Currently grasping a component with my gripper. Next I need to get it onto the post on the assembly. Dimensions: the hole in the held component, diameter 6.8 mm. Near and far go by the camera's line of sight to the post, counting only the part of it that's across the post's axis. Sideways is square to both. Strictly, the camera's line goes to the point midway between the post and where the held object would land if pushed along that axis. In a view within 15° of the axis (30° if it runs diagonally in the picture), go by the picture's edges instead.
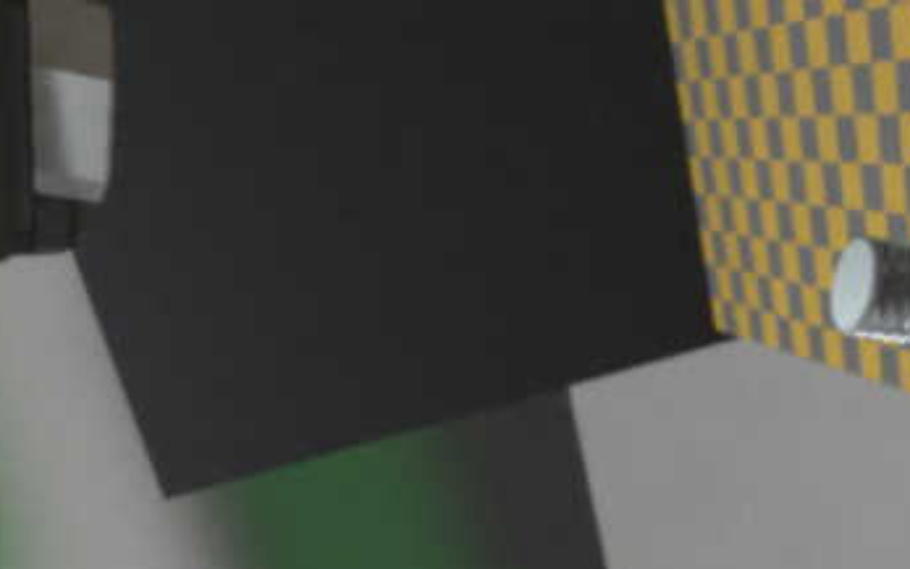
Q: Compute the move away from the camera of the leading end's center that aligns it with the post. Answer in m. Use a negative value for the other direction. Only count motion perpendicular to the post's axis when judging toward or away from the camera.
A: -0.0131

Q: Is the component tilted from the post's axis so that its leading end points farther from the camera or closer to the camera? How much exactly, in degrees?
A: 8 deg farther

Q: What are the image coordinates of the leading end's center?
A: (106, 109)

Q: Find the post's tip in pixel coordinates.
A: (851, 284)

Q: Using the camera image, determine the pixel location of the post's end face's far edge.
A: (832, 280)

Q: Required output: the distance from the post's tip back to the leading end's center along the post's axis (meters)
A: 0.0445

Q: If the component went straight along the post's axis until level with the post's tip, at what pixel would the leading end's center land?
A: (782, 221)
